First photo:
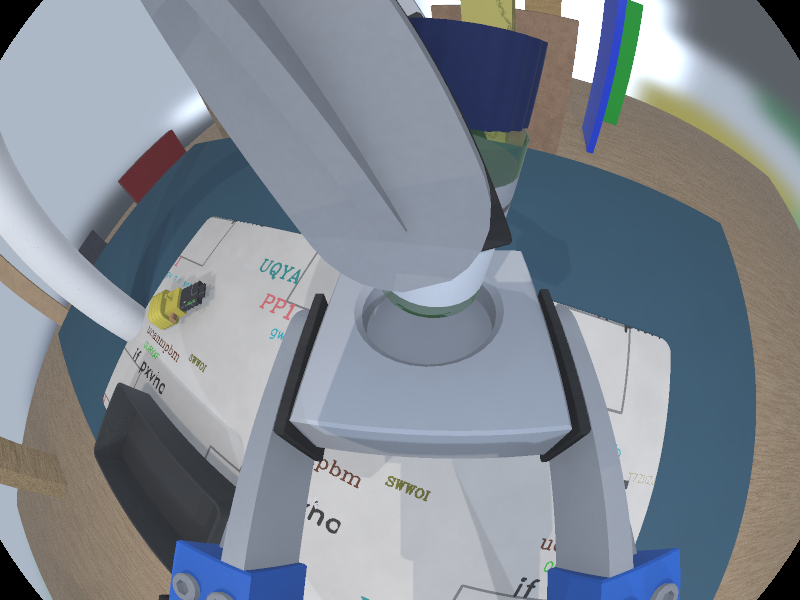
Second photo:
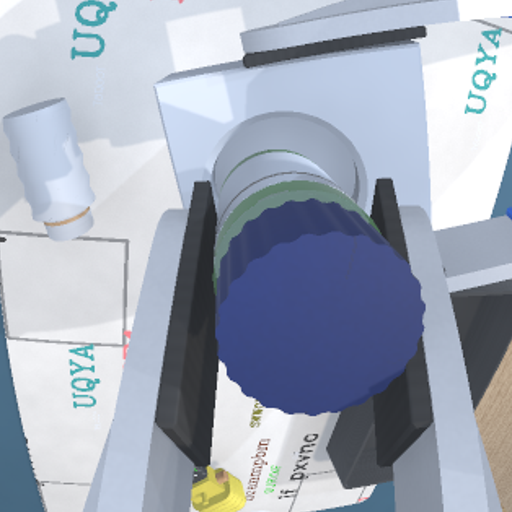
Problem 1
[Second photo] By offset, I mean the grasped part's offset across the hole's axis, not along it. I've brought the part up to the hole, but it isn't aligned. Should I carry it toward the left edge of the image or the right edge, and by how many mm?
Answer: The right edge, 1.8 mm
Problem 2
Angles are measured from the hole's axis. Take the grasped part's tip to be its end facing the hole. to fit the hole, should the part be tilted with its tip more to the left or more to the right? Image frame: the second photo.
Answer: right
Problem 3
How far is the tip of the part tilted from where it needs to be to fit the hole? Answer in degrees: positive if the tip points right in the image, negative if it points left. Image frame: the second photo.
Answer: -7°
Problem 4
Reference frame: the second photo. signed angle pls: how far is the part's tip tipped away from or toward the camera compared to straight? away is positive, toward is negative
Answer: +9°
